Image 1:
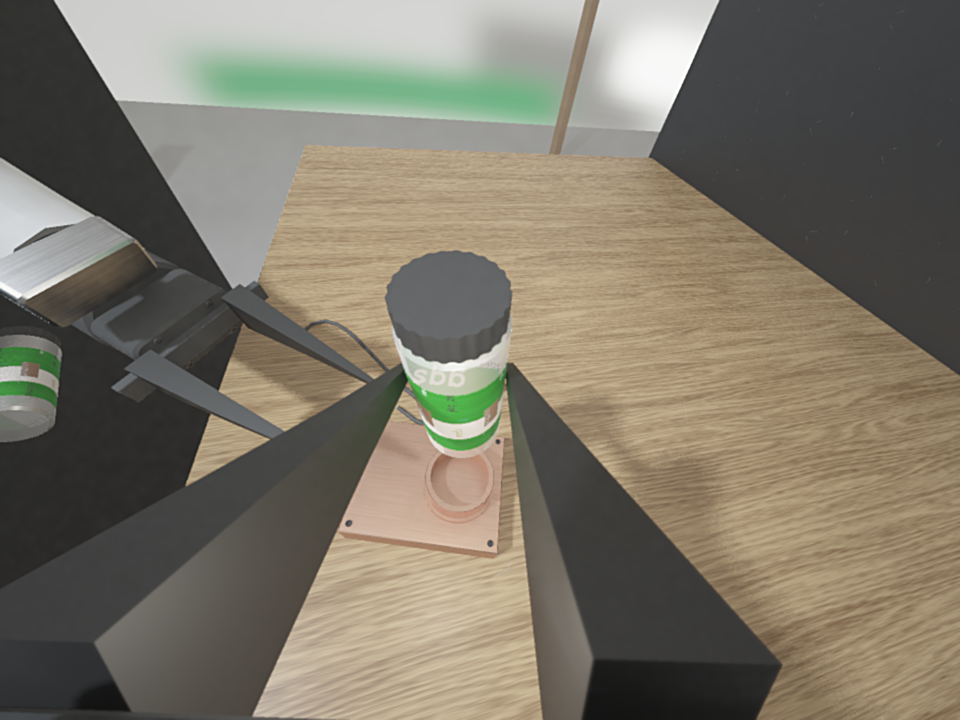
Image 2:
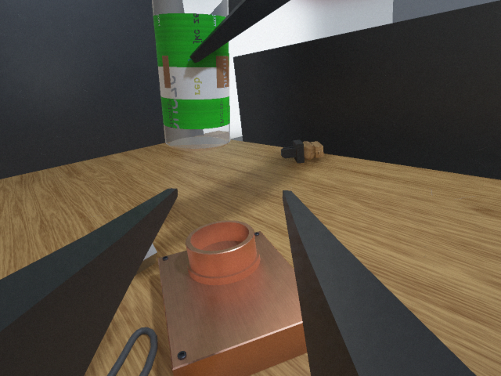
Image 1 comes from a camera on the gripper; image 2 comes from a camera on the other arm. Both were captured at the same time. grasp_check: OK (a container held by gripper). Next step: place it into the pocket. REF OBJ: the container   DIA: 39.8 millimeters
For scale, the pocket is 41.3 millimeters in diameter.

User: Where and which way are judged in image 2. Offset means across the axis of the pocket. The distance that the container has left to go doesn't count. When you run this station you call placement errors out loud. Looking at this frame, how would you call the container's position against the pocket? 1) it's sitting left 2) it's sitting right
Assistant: 1
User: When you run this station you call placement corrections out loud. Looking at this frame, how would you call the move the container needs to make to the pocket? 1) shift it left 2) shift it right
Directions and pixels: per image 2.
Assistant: 2
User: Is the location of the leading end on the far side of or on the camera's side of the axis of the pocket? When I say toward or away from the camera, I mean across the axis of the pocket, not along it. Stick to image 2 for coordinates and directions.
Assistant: camera's side
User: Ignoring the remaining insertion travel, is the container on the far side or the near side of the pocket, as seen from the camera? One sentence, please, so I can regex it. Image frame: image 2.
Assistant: It is on the near side.
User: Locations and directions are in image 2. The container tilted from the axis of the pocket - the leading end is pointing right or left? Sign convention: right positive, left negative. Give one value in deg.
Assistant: -6
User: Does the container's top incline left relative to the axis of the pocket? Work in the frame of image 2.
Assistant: no
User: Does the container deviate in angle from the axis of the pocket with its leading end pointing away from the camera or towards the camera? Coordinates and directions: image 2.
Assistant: away
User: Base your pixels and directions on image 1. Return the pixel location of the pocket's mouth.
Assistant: [460, 475]
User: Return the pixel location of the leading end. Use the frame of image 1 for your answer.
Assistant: [463, 423]
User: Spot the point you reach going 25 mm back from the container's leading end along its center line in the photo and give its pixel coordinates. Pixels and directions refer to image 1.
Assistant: [460, 402]
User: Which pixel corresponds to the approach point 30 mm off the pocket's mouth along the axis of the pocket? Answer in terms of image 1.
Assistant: [462, 458]
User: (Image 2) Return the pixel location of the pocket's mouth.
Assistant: [219, 235]
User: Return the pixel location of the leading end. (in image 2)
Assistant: [198, 143]
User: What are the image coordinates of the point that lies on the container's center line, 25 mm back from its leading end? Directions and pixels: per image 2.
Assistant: [196, 101]
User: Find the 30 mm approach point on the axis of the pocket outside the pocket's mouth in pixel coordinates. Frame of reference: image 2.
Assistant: [213, 195]
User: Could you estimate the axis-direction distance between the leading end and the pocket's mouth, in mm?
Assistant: 66.9
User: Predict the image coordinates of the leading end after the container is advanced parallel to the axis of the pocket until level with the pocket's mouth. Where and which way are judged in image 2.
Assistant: [214, 238]
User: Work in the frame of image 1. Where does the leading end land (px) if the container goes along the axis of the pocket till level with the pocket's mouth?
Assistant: [457, 468]
